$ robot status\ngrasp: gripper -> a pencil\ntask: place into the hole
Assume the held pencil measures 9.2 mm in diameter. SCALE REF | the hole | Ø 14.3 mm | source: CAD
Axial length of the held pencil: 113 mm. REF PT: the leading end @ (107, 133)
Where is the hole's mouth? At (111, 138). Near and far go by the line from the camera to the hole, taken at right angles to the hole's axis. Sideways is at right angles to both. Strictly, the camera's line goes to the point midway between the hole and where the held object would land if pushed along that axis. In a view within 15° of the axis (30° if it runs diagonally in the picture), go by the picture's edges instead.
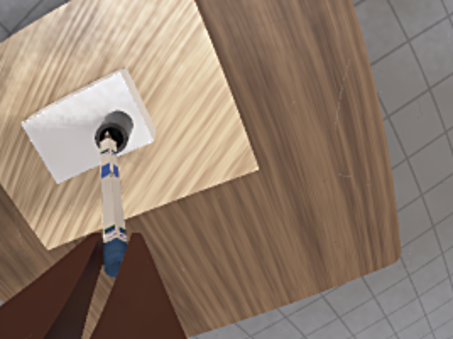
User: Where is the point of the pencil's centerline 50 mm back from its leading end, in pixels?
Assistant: (109, 175)
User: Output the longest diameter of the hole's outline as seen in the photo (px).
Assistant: 24 px
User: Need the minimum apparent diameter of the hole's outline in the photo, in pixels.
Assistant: 22 px
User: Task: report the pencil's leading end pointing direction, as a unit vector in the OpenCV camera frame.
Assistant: [-0.25, -0.61, 0.75]
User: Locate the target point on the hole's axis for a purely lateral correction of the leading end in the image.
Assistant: (110, 140)
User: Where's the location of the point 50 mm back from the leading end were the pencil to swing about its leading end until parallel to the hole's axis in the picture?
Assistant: (88, 169)
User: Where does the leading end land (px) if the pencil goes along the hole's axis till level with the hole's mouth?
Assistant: (108, 131)
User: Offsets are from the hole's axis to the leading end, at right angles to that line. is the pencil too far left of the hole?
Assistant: yes
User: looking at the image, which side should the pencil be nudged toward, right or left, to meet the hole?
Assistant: right
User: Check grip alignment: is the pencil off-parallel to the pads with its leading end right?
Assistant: no
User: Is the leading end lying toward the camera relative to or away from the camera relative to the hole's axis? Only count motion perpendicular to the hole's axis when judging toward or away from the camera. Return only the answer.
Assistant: toward
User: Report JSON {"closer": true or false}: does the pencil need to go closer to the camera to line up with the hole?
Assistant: {"closer": false}
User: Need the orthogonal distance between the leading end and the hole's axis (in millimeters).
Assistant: 4.7 mm
